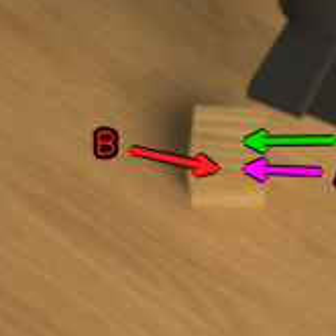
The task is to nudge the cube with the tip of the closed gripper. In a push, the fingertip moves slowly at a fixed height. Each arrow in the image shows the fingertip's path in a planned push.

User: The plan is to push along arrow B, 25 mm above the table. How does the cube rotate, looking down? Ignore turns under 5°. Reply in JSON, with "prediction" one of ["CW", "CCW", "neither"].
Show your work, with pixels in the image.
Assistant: The push goes from (133, 150) to (214, 168).
In the image, it goes mostly right.
The center of mass is at (229, 158). Projected to the push's height, it's at (229, 147).
The push's line passes below the center of mass.
Pushing right, below the center of mass, turns it counterclockwise.
Answer: {"prediction": "CCW"}
